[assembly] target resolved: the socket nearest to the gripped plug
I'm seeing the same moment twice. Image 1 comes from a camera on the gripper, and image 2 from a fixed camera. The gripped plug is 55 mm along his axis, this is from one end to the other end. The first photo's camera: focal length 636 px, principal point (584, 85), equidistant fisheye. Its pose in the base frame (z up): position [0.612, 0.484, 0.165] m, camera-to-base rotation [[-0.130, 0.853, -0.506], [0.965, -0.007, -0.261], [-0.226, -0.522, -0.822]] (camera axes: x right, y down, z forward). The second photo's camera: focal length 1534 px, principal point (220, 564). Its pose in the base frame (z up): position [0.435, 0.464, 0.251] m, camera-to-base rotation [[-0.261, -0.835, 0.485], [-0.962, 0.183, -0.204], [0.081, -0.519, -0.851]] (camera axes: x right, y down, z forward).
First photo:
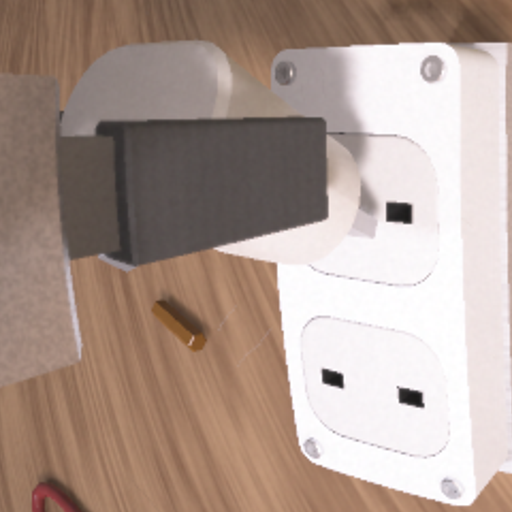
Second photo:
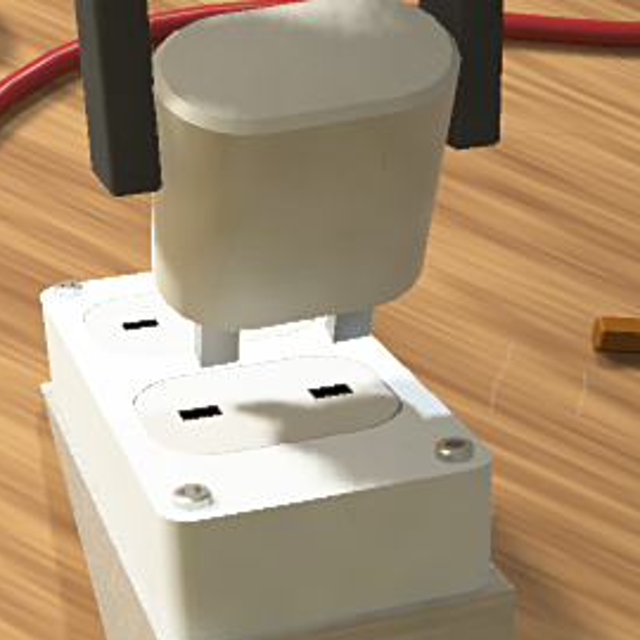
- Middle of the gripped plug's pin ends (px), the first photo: (321, 223)
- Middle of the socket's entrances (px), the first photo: (357, 208)
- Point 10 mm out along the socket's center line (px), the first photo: (329, 215)
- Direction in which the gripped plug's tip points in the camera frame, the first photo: [0.20, 0.46, 0.87]
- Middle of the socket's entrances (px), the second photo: (265, 401)
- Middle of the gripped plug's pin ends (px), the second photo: (281, 346)
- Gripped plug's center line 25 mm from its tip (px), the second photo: (292, 229)
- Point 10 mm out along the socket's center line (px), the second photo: (262, 343)
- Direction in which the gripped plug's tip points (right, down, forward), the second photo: [-0.03, 0.57, 0.82]
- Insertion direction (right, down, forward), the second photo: [0.06, 0.87, 0.49]
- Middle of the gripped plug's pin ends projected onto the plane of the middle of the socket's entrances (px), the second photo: (283, 392)
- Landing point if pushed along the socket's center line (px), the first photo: (343, 217)
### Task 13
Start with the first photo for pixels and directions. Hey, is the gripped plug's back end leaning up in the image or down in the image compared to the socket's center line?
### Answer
Up
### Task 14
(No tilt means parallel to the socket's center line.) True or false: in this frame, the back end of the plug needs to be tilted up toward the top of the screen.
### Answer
False
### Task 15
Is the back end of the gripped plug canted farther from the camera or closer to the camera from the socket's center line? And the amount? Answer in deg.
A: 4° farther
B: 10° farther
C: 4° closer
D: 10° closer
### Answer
D
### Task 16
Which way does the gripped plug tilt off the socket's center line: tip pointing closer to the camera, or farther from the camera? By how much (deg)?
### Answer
10° farther
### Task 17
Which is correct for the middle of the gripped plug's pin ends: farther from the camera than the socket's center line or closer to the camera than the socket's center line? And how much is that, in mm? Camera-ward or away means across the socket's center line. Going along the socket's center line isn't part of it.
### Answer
4.3 mm farther
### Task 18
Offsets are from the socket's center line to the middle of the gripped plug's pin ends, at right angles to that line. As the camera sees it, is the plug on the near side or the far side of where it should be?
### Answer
the far side
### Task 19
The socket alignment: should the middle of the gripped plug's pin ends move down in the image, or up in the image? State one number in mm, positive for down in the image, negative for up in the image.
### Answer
-1.2
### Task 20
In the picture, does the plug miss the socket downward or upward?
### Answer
It misses downward in the picture.
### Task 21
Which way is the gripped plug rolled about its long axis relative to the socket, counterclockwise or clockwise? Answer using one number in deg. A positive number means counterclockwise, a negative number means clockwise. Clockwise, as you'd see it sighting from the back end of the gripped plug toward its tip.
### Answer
0
